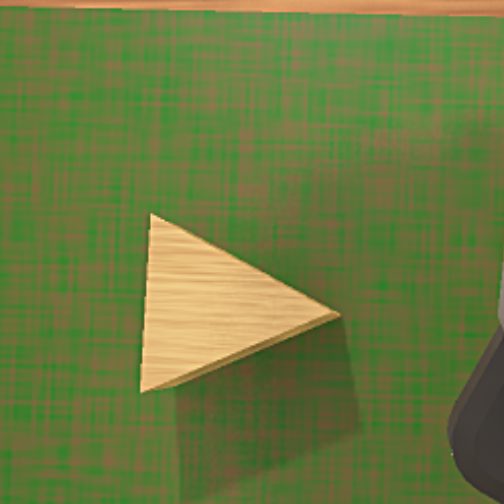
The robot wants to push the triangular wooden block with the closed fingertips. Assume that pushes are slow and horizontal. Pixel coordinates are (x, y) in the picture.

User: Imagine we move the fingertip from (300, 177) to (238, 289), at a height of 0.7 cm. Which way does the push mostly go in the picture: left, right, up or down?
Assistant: down

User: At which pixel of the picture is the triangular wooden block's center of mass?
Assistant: (221, 308)

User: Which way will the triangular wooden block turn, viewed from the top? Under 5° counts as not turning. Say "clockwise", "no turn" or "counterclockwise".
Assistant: no turn
